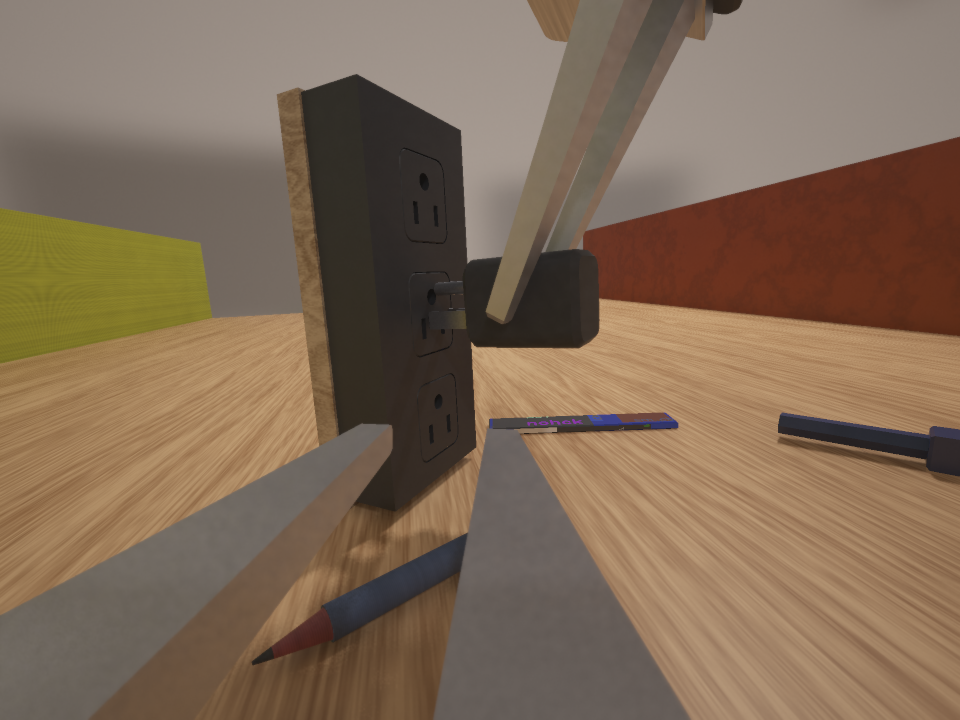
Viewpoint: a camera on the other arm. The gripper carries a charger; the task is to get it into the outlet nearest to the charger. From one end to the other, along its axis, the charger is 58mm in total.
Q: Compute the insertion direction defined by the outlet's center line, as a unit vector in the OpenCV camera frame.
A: [-0.89, -0.05, 0.45]

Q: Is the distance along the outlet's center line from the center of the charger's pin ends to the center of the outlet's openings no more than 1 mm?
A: Yes

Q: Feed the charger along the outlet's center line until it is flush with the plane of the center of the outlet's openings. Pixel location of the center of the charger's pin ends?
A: [437, 305]

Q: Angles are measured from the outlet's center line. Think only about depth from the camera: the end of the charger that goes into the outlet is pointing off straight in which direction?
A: Away from the camera

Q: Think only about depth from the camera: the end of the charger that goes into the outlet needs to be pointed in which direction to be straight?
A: Toward the camera

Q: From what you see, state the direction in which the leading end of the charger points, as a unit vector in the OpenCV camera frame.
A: [-0.87, -0.02, 0.49]

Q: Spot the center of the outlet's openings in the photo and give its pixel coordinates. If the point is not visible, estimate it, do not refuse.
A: [432, 312]

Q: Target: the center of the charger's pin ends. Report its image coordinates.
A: [438, 305]

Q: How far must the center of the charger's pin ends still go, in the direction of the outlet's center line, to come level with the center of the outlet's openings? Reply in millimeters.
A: 0.4 mm

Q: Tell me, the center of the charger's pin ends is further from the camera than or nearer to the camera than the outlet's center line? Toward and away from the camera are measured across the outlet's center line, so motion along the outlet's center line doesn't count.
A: Further

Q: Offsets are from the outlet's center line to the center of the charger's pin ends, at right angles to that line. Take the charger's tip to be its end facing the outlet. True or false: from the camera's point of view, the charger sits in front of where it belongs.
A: False

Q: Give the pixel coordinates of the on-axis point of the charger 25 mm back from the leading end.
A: [497, 302]

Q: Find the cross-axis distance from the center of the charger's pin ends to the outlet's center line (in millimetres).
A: 4.2
